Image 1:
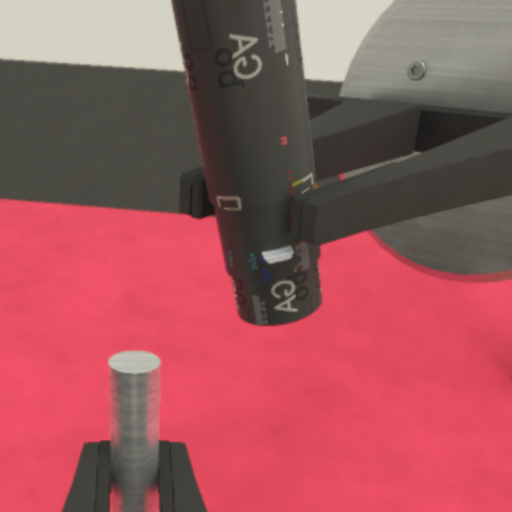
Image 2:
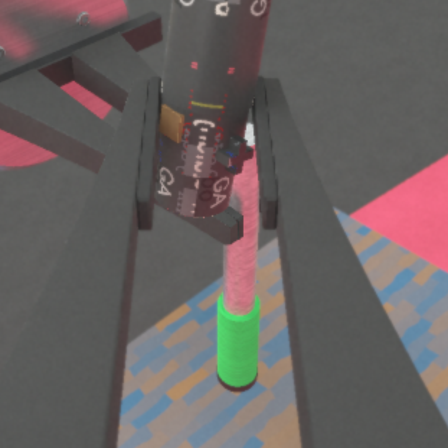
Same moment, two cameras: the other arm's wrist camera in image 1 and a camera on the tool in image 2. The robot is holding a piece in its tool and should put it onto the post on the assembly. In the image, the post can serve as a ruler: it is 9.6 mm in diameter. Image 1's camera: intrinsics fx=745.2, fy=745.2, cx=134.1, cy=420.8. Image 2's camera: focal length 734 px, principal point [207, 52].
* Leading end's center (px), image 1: [279, 306]
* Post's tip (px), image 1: [134, 361]
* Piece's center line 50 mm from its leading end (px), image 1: [236, 24]
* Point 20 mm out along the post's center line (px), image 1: [134, 255]
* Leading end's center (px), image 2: [191, 196]
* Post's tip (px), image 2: [243, 134]
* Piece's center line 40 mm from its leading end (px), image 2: [219, 17]
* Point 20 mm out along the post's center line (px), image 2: [244, 66]
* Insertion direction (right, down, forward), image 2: [0.01, 0.85, 0.52]
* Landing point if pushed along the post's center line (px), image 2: [192, 216]
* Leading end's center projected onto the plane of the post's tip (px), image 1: [276, 333]
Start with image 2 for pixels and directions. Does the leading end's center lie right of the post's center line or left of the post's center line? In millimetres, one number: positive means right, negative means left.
-11.7
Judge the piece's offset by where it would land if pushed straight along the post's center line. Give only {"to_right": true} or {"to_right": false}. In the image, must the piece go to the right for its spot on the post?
{"to_right": true}
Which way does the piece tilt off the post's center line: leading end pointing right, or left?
Left
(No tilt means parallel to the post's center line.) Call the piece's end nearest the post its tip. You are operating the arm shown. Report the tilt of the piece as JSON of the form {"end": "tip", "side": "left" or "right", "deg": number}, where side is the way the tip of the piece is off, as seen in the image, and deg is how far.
{"end": "tip", "side": "left", "deg": 8}
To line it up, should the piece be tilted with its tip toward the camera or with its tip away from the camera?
Tilt it 12° with its tip away from the camera.
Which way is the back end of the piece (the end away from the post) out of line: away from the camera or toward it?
Away from the camera
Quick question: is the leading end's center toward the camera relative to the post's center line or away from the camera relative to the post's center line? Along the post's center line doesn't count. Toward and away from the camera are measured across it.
Toward
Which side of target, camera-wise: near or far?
Near.
